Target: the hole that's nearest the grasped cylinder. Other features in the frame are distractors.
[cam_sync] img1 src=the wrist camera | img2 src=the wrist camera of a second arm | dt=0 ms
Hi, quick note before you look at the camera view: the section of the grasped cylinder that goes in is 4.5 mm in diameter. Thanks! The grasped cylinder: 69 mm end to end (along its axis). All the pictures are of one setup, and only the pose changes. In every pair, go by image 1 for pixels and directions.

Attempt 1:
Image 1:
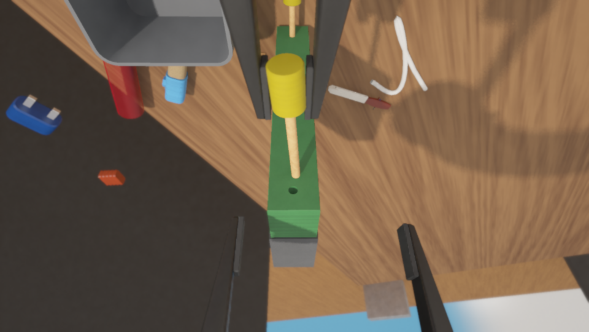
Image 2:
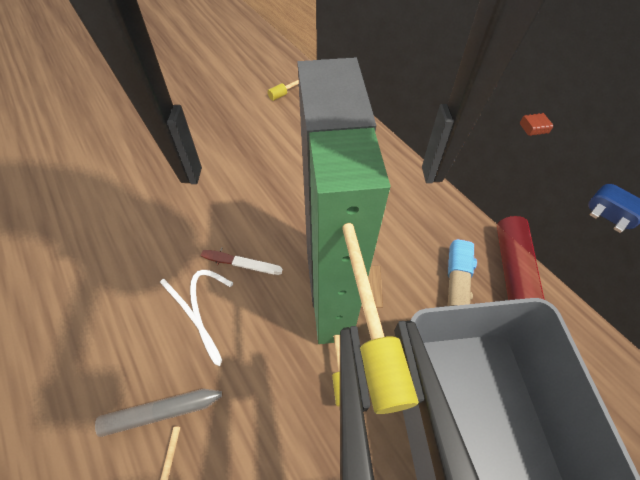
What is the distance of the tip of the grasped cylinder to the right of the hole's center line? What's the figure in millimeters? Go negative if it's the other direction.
1.5

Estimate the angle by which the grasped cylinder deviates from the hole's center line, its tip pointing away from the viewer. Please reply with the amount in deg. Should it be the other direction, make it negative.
1

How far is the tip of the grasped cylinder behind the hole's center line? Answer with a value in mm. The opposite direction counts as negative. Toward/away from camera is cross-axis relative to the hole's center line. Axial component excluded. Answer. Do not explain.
8.9

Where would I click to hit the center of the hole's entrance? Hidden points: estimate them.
x=293, y=190

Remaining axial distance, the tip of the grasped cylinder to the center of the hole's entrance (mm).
0.9 mm

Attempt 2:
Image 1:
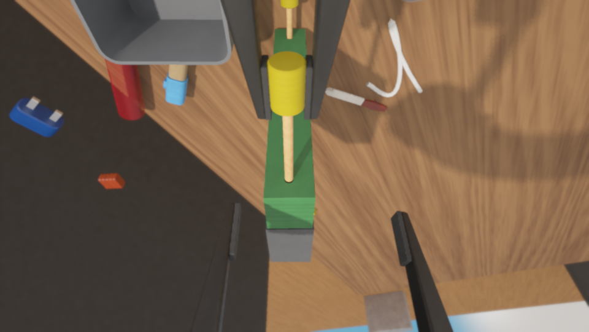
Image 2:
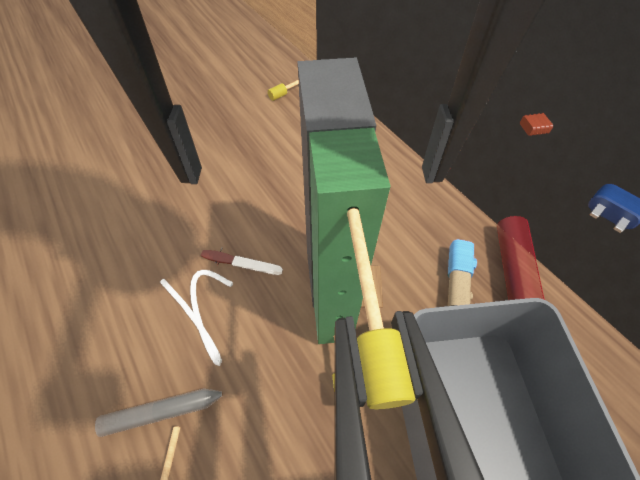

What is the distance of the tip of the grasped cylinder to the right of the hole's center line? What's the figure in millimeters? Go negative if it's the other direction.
0.1

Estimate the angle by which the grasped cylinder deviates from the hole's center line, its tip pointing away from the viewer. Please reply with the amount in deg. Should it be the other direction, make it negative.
0

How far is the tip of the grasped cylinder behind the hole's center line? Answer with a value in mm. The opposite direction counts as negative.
-0.1

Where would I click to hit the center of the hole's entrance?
x=288, y=179

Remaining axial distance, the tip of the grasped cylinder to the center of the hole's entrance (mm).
0.6 mm

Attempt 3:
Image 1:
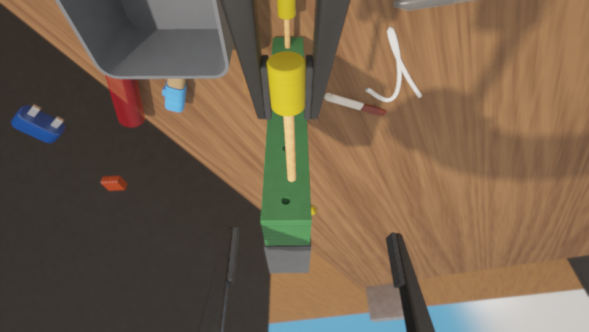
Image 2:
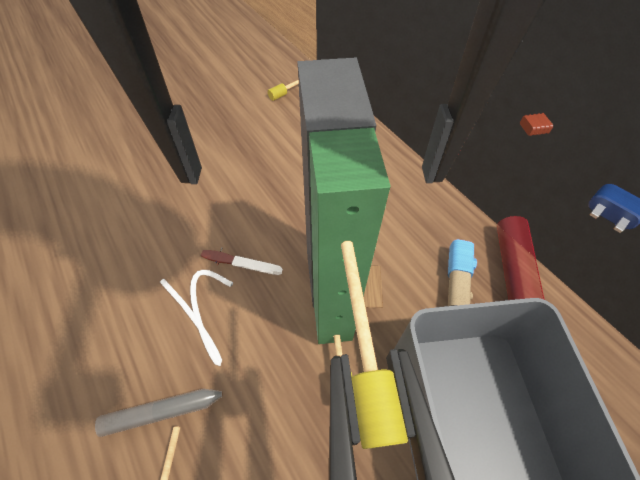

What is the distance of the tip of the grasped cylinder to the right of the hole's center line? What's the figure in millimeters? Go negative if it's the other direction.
3.7

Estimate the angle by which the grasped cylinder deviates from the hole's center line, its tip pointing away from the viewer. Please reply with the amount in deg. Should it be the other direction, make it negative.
-2

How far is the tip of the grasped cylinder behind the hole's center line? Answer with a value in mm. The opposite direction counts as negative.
7.3

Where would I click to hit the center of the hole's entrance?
x=285, y=200

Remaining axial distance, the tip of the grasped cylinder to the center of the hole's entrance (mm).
10.0 mm

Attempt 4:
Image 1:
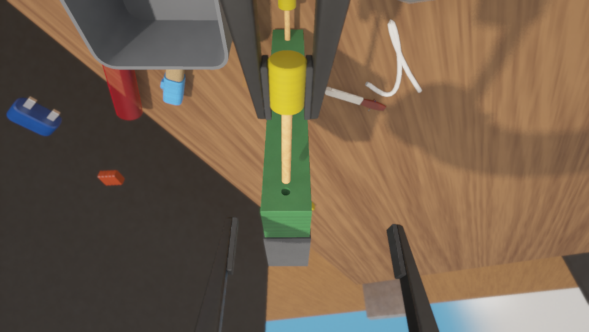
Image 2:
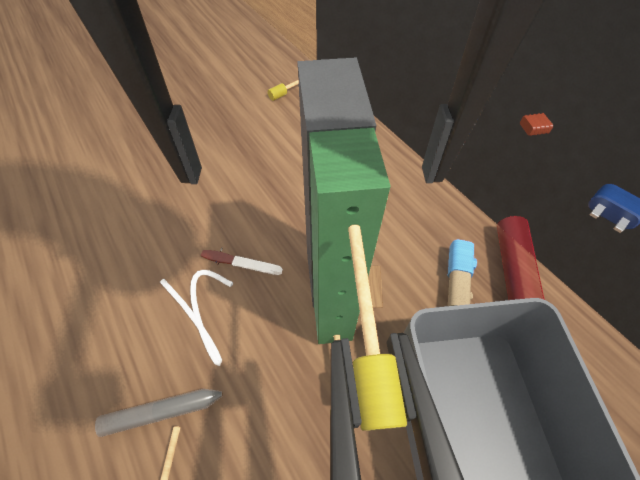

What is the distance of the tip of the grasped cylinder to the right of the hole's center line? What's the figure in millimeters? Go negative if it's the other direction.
0.3

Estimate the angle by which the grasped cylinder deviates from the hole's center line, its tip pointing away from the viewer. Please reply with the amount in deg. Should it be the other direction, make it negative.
-4

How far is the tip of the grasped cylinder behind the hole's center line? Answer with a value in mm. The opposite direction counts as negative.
3.0

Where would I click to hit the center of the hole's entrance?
x=285, y=191

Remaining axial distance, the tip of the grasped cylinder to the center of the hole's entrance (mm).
5.8 mm

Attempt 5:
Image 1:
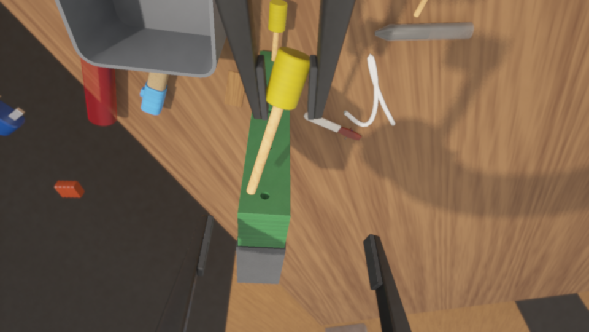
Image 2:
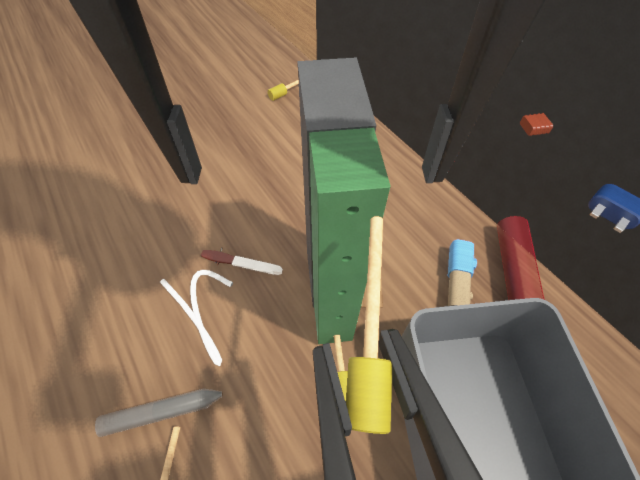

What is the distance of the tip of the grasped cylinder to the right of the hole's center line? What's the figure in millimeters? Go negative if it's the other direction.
-7.3

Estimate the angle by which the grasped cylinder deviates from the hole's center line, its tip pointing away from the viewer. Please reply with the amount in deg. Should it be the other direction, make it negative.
-12

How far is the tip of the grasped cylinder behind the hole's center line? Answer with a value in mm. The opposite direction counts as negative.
-4.6

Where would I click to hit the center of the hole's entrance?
x=265, y=195

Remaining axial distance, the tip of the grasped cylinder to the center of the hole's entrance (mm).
8.3 mm

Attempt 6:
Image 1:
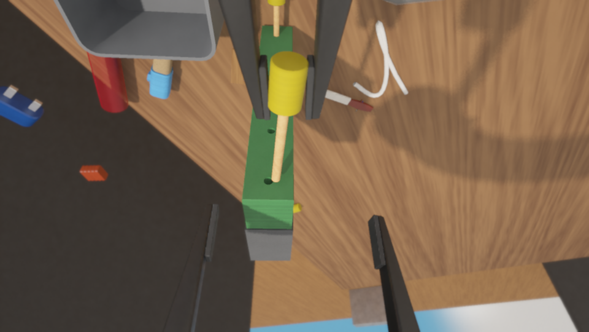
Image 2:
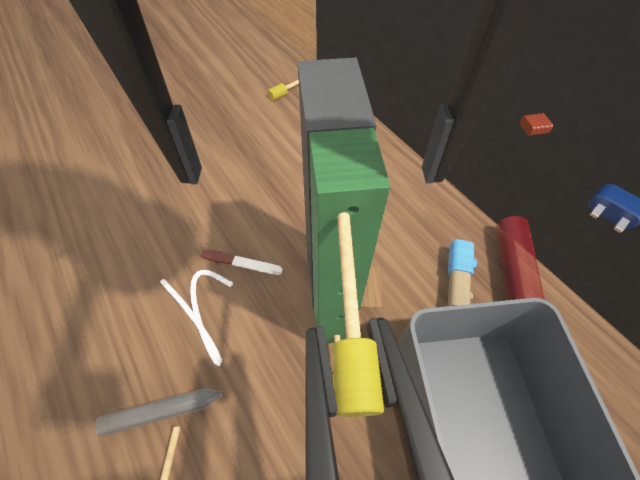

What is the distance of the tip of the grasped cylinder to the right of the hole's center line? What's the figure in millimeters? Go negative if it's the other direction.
3.9

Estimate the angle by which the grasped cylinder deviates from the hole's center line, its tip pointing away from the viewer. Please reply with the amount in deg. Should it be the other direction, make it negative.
-2

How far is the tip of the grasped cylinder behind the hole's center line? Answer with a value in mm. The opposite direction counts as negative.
-0.4

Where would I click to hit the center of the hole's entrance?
x=268, y=180

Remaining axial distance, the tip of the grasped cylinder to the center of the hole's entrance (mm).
2.0 mm
